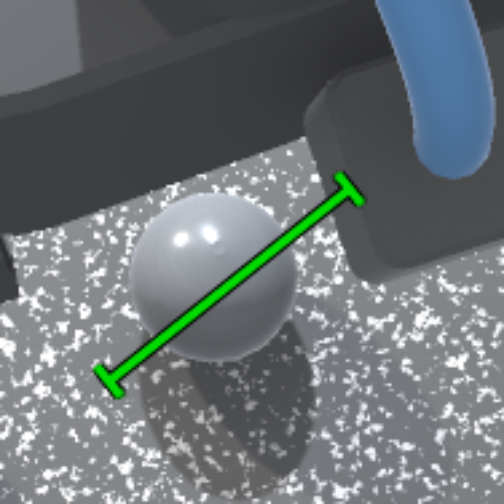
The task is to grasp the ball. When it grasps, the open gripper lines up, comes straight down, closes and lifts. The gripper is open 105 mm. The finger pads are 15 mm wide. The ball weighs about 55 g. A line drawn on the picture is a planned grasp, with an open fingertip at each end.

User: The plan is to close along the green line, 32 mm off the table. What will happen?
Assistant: It's held firmly, and lifts cleanly.
